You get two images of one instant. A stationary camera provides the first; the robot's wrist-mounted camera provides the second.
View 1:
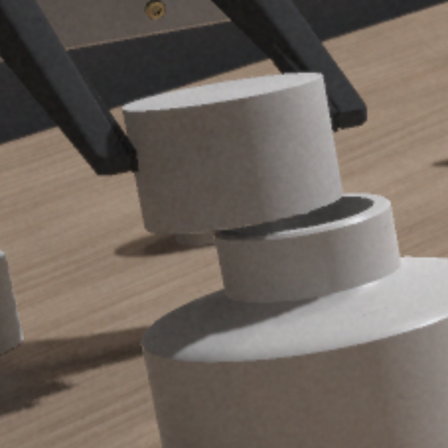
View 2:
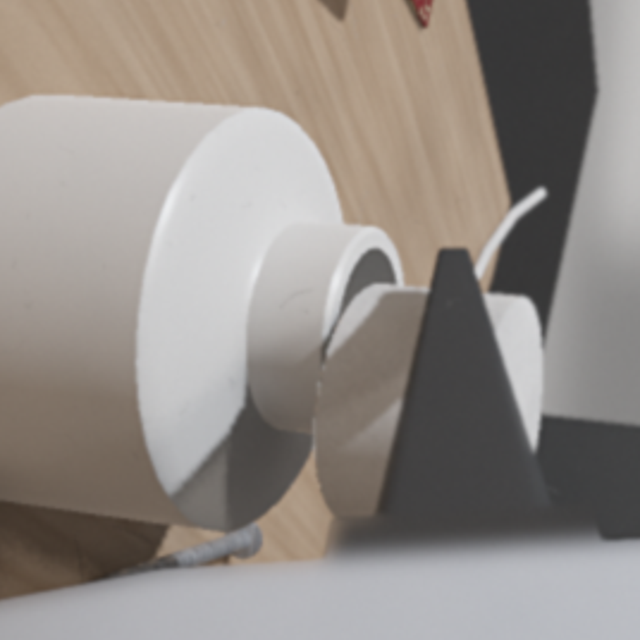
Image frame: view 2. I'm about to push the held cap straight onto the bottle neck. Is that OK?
No. Swing the held cap's tail end 2° to the far side, pivoting on its leading end. Shift the held cap 11.8 mm toward the top of the picture and 1.4 mm to the far side. Then slide it straight on.
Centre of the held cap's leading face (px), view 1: [244, 211]
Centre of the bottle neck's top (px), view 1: [301, 214]
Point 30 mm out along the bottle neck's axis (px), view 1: [275, 68]
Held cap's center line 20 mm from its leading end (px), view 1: [227, 114]
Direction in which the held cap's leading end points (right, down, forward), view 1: [0.15, 0.97, 0.19]
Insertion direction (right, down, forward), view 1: [0.15, 0.96, 0.23]
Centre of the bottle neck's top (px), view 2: [369, 333]
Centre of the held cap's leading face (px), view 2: [368, 403]
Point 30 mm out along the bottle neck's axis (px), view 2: [542, 351]
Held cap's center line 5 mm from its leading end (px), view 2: [396, 407]
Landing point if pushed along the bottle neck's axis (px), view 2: [358, 402]
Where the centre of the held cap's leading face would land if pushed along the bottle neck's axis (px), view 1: [246, 220]
